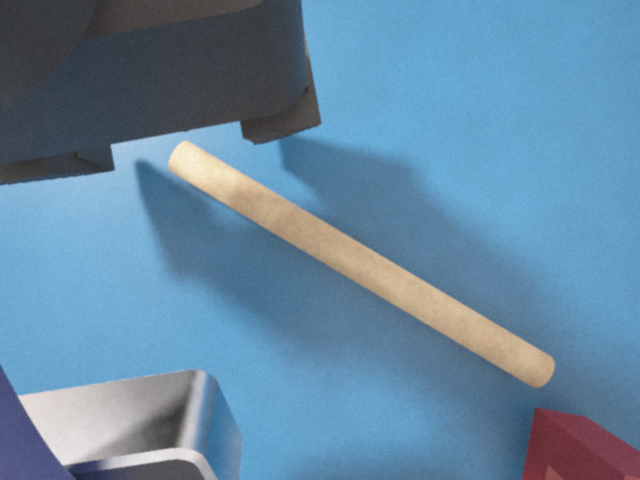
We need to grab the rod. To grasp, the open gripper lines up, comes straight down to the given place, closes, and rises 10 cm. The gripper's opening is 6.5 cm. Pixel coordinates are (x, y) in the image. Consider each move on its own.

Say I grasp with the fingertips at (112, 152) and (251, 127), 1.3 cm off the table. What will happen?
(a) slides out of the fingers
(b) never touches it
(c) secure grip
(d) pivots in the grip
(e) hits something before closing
a

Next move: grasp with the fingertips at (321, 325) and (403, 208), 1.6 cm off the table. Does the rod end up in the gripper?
No.

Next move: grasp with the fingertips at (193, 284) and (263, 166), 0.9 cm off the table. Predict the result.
It's held firmly, and lifts cleanly.

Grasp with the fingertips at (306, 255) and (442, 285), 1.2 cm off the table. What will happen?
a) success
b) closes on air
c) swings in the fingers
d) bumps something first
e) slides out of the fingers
d

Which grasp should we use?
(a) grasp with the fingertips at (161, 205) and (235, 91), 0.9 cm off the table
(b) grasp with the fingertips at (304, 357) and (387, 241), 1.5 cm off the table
(a)

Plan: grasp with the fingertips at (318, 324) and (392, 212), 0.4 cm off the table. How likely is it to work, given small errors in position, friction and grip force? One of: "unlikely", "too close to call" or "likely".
likely

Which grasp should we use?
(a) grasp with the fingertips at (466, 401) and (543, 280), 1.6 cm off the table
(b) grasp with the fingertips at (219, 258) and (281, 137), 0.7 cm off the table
(b)

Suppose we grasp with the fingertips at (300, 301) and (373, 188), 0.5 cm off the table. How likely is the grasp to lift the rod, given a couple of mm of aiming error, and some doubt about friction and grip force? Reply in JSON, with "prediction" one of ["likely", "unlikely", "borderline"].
{"prediction": "likely"}
